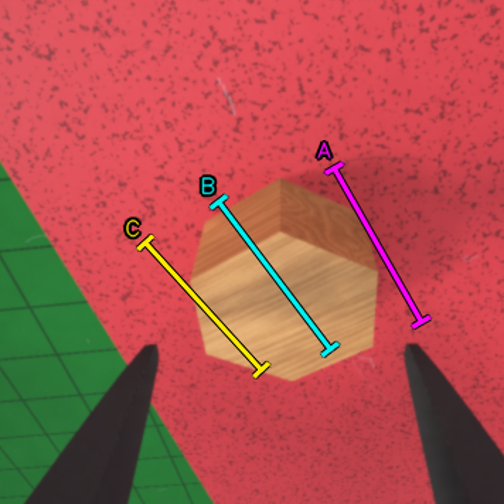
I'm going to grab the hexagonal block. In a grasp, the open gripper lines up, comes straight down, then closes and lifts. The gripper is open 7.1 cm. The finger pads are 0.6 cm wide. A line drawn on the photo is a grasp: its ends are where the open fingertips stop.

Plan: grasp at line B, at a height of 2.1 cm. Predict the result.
It's held firmly, and lifts cleanly.
